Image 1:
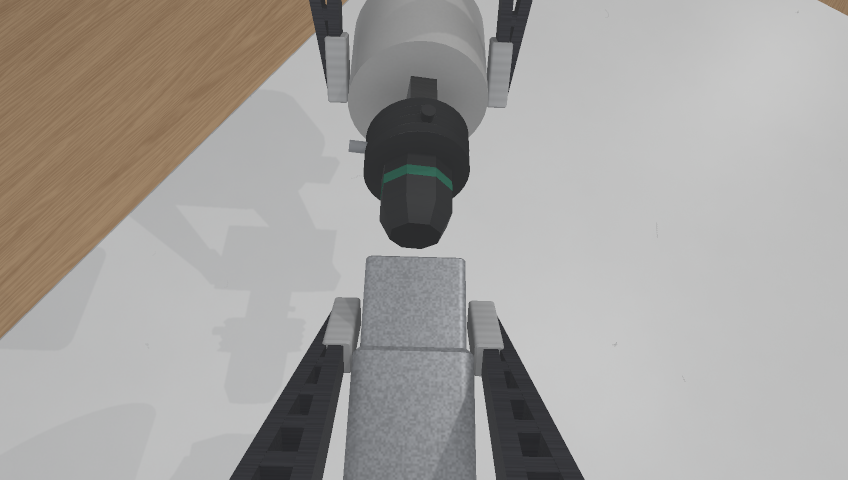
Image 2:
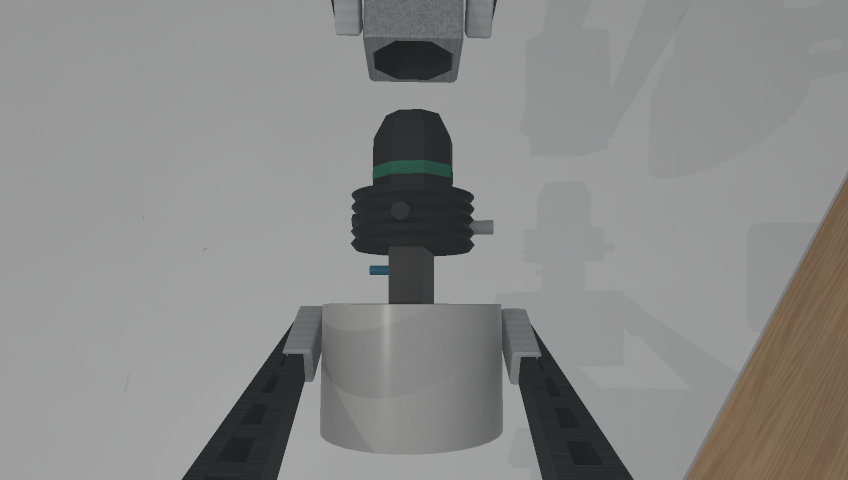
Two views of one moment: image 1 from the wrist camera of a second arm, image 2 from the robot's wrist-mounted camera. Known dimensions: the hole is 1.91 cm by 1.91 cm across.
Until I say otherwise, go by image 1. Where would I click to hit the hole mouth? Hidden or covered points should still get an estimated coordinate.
(415, 275)
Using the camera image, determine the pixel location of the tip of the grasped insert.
(415, 236)
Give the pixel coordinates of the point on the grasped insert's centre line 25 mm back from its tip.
(416, 160)
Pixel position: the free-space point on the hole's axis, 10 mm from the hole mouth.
(416, 238)
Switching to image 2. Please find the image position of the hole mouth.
(413, 61)
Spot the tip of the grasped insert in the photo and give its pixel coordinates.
(413, 117)
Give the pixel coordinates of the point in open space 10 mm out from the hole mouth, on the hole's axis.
(412, 100)
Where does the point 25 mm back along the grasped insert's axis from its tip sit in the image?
(413, 218)
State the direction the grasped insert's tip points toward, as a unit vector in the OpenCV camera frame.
[0.00, -0.99, 0.11]
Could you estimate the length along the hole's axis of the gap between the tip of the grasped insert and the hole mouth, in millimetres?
12.7
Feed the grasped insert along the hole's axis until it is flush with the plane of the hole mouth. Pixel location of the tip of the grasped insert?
(414, 70)
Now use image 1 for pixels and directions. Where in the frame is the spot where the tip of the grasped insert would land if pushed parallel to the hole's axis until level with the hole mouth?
(413, 281)
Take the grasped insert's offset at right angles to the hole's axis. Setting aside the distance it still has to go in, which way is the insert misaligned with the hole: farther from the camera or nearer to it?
Farther
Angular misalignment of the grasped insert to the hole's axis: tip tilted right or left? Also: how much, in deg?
0 deg
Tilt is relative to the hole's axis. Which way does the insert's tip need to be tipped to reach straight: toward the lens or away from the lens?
Away from the lens, by 4°.
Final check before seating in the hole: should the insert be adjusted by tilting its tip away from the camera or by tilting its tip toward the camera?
It should be adjusted by tilting its tip 4° away from the camera.
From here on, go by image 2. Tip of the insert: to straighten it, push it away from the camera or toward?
Away
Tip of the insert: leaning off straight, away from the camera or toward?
Toward
